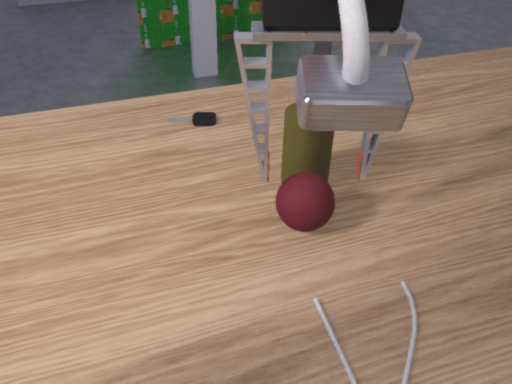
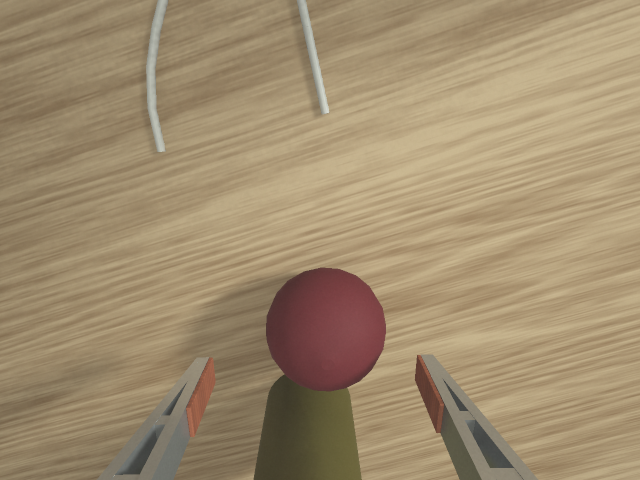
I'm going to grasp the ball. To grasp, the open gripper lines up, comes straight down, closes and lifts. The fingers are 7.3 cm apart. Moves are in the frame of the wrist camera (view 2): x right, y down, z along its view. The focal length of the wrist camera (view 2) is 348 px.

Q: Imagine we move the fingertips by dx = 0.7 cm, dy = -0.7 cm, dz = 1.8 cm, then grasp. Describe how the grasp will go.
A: It's held firmly, and lifts cleanly.

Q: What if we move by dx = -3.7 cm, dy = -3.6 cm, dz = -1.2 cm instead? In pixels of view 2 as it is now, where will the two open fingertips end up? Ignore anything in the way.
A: (89, 272) and (312, 271)

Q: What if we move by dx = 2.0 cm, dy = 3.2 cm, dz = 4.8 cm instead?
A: (284, 399) and (430, 396)

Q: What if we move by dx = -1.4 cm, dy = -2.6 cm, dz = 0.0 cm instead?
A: (176, 298) and (377, 296)

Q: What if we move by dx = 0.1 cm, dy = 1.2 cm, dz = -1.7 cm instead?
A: (200, 429) and (432, 426)

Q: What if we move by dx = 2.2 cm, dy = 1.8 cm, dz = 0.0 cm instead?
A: (275, 420) and (475, 417)

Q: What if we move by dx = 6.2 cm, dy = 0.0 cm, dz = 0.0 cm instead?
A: (386, 369) and (586, 367)

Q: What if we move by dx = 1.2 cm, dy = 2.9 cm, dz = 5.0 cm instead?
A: (267, 391) and (411, 389)
